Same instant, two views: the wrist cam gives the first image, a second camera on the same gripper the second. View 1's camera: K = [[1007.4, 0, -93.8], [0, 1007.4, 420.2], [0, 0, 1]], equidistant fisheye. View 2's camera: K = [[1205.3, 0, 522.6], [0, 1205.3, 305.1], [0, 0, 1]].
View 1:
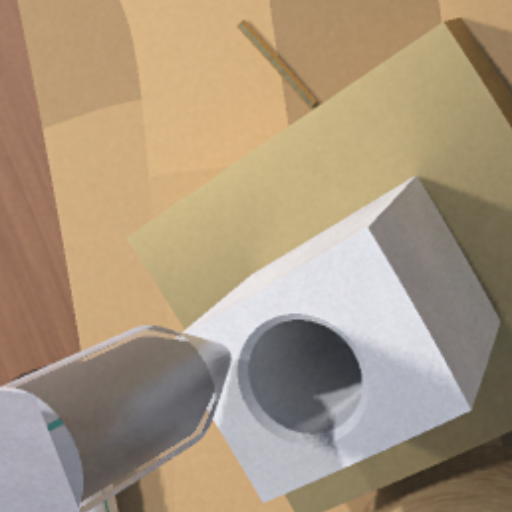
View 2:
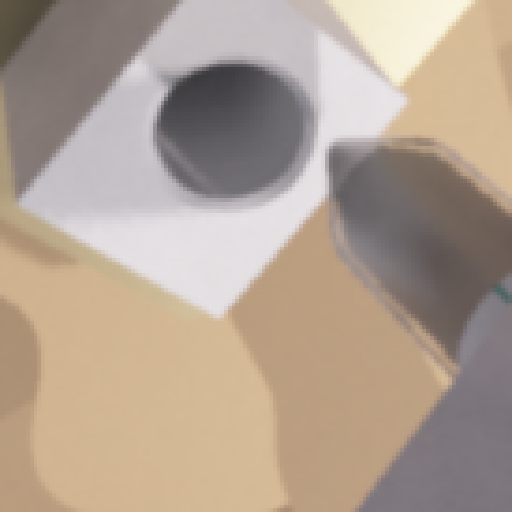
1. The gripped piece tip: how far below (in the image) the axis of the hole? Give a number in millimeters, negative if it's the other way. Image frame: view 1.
-3.5

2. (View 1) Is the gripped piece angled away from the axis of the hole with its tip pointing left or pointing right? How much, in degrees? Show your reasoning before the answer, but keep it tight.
Tip at (218, 357)
50 mm back along its center line: (82, 429)
If it were straight, that would be at (120, 449)
The difference has a component of 42.4 px left
At about 5.05 px/mm, that's 42.4 / 5.05 = 8.4 mm
Its rear end leans asin(8.4 / 50) = 10° that way, so its tip points right
Answer: 10 degrees right

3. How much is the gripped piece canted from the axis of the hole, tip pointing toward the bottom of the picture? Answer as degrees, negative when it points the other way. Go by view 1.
1
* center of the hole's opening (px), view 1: (302, 381)
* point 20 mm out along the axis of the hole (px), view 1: (274, 415)
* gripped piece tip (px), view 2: (341, 153)
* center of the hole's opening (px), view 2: (232, 136)
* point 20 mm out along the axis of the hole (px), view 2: (255, 184)
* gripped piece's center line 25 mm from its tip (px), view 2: (404, 212)
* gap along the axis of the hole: 8.0 mm
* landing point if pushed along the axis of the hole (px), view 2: (330, 136)
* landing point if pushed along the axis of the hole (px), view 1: (230, 345)
